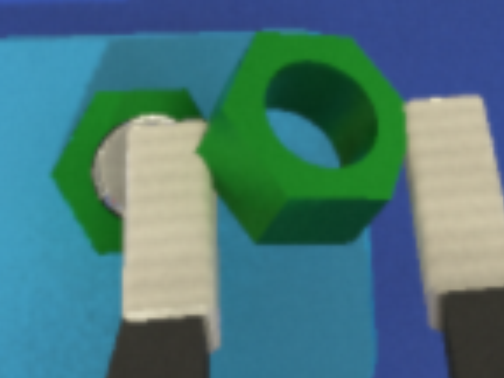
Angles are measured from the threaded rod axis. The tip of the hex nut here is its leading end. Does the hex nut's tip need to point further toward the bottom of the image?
No

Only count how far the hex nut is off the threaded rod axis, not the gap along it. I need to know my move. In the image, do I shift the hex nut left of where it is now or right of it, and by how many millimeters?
Left of it, 11.2 mm

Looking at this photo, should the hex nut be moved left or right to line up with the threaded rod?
It should be moved left.

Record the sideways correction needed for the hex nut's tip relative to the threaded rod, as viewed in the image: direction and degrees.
Right, 12°
